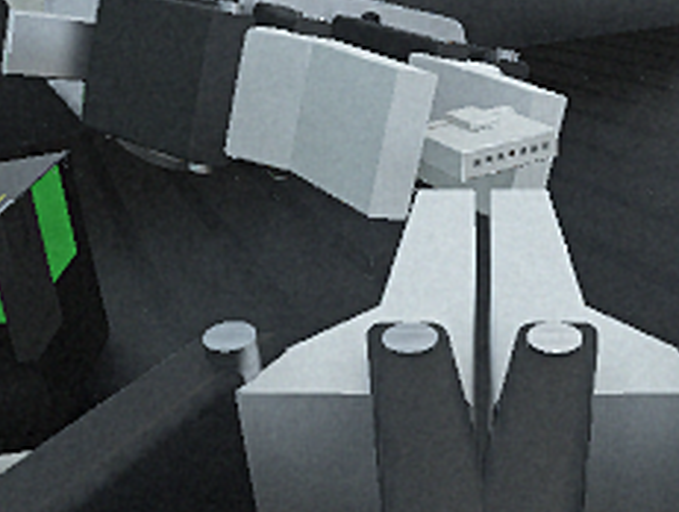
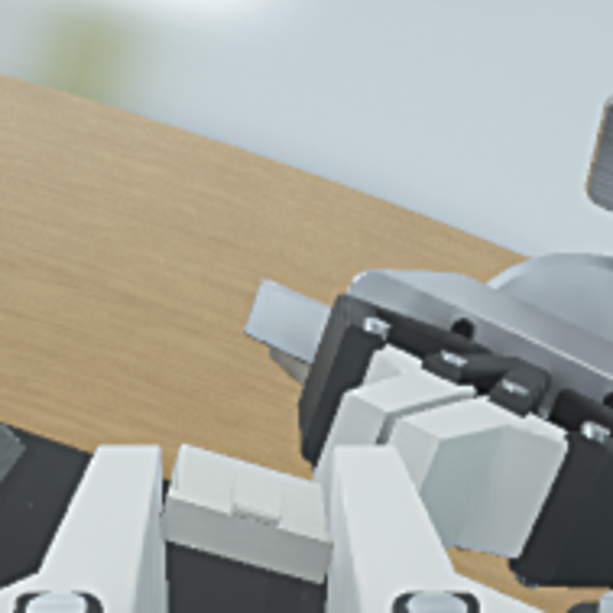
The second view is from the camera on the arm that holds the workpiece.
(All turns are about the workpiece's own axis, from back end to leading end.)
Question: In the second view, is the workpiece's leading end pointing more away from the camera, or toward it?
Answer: away

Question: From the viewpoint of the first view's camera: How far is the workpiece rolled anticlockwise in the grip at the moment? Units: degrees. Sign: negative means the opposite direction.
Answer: 18

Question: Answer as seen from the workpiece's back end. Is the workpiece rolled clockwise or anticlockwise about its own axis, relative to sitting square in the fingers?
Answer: clockwise
